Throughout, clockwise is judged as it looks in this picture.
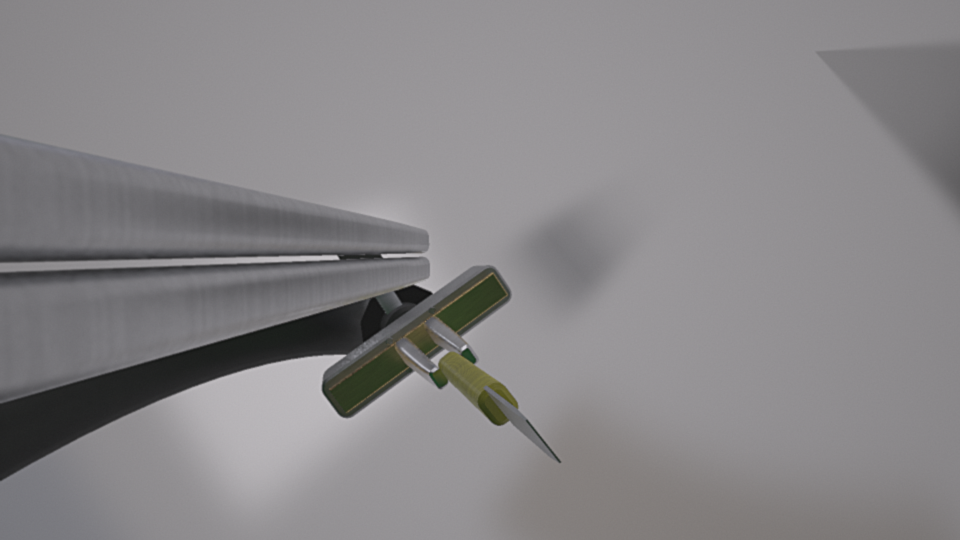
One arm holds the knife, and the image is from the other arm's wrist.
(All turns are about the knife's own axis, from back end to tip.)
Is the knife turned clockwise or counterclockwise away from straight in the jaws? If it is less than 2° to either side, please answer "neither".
counterclockwise

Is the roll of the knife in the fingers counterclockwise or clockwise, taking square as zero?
counterclockwise
